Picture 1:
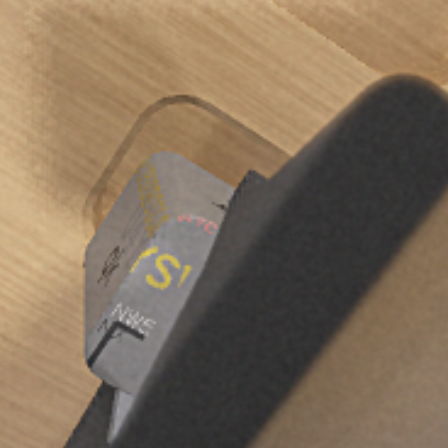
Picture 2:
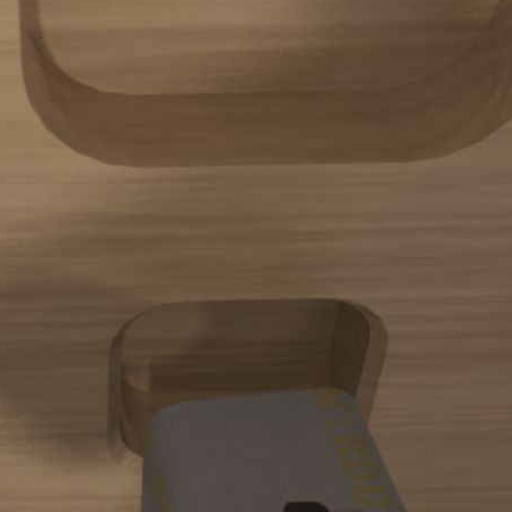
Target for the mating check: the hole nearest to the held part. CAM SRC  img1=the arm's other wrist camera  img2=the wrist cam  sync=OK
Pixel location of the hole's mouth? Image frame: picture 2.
(242, 396)

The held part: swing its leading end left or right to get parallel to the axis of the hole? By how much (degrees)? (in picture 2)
Right, 5.9°

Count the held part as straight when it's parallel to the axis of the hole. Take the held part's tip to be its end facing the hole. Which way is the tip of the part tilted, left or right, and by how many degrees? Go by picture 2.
Left, 5.9 degrees

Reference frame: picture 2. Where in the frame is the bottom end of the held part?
(245, 467)

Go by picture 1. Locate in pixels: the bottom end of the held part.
(178, 243)

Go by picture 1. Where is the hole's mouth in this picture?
(195, 208)

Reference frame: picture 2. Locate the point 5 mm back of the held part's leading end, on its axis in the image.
(255, 499)

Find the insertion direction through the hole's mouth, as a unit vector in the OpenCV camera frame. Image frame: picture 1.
[-0.01, -0.30, 0.95]

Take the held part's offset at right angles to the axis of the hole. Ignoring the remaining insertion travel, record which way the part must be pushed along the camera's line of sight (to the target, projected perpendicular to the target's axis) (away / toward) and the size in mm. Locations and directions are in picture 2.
Toward, 4.8 mm

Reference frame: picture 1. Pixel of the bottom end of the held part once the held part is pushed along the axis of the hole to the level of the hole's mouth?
(179, 229)

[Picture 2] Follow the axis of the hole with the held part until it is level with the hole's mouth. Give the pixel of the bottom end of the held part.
(236, 421)

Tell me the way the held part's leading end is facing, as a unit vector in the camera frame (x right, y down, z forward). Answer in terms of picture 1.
[-0.11, -0.30, 0.95]

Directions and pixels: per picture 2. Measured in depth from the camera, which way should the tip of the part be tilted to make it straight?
Toward the camera

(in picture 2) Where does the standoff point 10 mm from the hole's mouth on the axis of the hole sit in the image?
(254, 459)

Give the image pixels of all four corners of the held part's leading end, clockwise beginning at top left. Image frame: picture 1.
(155, 139), (284, 218), (200, 339), (71, 268)

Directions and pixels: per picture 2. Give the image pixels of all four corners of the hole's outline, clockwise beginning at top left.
(124, 313), (383, 307), (344, 468), (119, 474)
